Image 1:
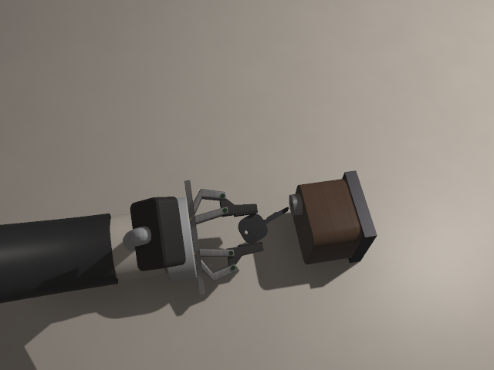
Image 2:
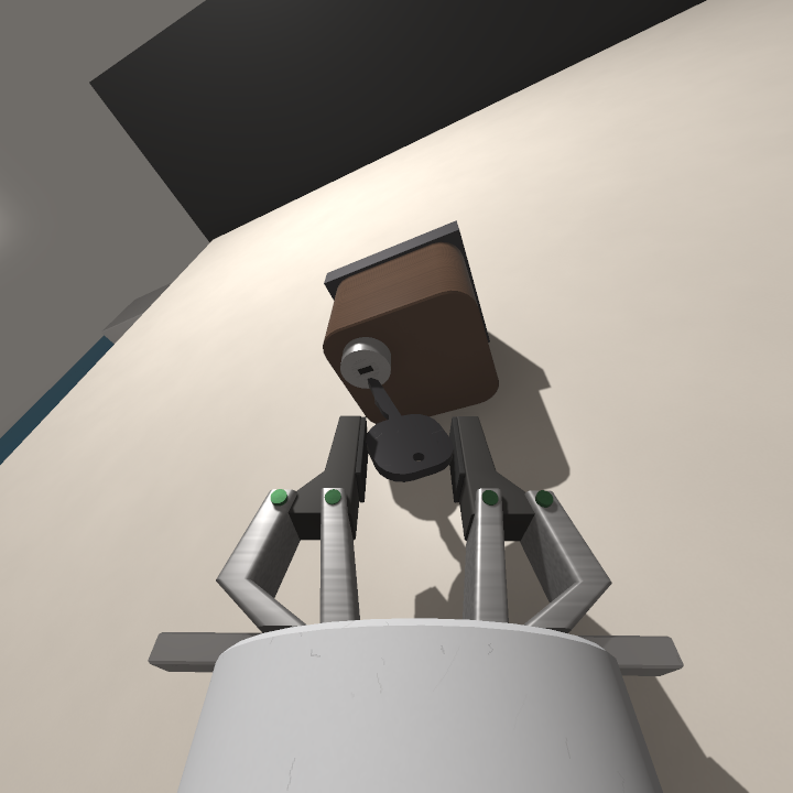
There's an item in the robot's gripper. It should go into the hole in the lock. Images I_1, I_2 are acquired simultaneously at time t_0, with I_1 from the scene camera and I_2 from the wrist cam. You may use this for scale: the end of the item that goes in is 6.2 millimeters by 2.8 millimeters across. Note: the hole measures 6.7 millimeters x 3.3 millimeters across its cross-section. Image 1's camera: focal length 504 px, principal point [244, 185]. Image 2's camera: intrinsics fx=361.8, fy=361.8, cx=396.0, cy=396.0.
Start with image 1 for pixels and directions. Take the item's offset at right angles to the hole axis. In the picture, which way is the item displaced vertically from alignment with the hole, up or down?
Down
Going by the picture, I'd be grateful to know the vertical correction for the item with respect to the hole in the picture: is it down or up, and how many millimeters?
Up, 2.0 mm
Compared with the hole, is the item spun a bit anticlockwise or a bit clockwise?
clockwise
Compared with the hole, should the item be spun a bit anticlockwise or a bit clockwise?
anticlockwise
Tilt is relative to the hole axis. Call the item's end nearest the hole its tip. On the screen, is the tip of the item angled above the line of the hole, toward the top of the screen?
Yes
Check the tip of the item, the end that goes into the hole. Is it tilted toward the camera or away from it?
Away from it
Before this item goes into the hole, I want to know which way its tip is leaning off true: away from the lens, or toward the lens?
Away from the lens
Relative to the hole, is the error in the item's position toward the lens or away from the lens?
Away from the lens
